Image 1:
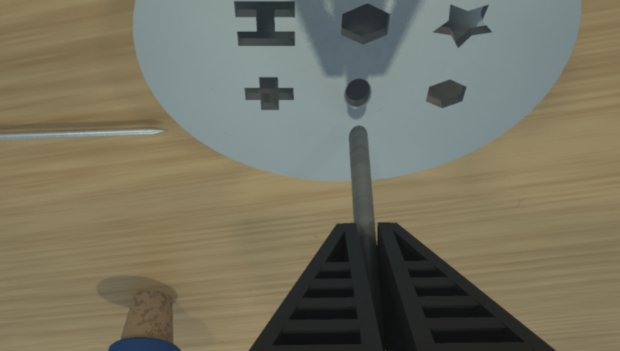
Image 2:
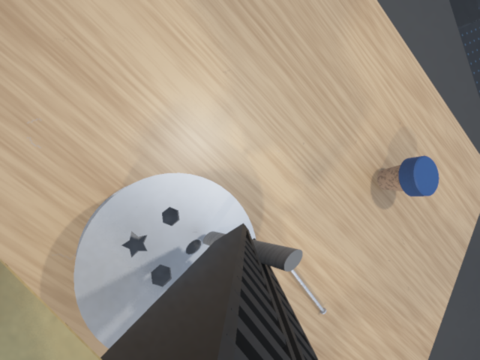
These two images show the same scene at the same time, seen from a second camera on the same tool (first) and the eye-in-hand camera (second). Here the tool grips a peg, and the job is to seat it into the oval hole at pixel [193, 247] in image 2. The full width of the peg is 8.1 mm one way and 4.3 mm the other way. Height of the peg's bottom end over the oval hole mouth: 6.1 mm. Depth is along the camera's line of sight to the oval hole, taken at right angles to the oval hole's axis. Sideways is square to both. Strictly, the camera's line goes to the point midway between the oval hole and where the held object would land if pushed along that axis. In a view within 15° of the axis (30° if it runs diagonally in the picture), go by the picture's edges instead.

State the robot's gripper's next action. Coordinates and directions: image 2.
Shift the peg 6.5 mm toward the bottom of the picture and 4.0 mm nearer to the camera. Then slide it straight in.
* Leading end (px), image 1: (358, 137)
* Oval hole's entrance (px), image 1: (357, 94)
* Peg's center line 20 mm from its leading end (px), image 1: (363, 211)
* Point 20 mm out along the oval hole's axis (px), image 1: (362, 167)
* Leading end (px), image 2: (209, 237)
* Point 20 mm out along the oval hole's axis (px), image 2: (208, 252)
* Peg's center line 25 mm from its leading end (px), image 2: (230, 243)
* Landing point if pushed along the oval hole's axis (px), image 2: (204, 236)
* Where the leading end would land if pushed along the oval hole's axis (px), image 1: (356, 116)
